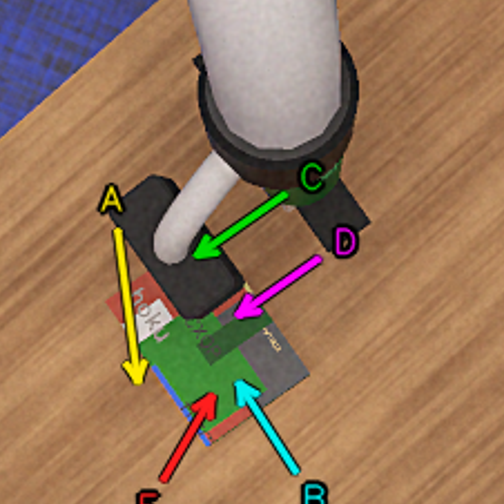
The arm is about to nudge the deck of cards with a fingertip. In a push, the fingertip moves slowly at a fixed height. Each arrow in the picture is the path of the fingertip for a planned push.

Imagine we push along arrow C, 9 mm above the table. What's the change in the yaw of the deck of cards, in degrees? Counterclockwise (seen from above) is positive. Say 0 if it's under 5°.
13
